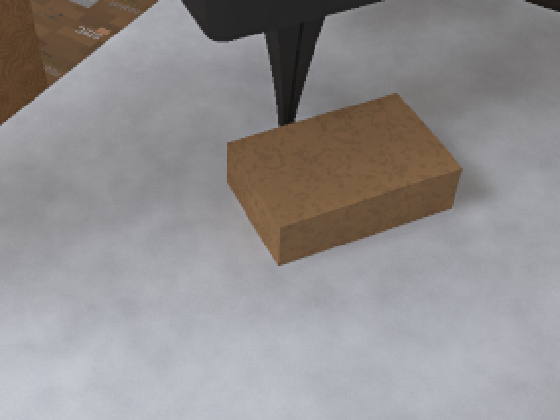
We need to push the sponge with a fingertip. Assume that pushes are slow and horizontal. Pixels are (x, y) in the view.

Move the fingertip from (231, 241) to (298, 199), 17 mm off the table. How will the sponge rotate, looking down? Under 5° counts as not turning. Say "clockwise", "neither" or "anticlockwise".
neither
